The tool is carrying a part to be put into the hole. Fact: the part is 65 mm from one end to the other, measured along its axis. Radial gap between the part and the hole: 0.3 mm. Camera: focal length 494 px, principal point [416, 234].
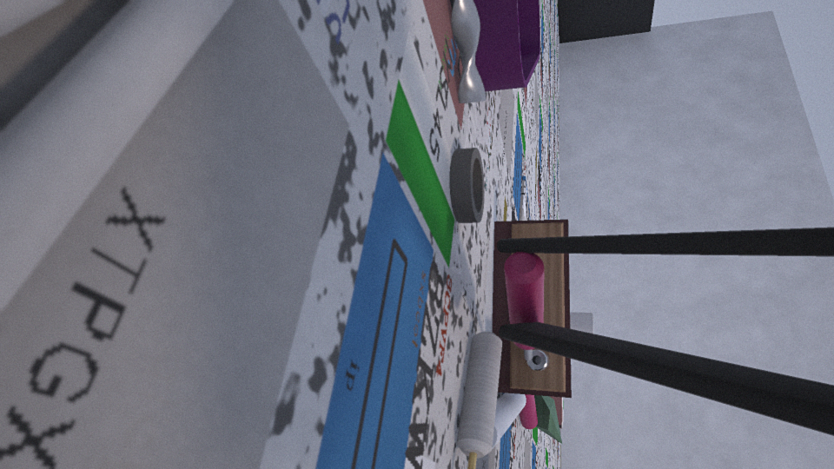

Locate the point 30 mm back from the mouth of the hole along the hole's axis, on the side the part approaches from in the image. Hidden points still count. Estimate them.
[529, 358]
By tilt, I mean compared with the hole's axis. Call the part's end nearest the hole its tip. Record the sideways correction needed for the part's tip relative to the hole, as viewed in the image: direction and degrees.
Right, 4.9°
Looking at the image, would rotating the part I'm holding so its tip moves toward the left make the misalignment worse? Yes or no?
Yes
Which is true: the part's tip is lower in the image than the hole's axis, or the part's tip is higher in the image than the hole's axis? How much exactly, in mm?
0.5 mm lower
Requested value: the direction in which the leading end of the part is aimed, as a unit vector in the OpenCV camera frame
[0.19, 0.59, 0.79]
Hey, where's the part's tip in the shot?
[528, 361]
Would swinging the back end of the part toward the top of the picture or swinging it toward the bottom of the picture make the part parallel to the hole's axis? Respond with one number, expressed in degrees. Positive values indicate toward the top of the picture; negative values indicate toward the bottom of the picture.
-21.2
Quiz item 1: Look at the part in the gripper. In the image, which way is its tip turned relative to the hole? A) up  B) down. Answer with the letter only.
B
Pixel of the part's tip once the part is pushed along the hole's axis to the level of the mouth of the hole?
[529, 361]
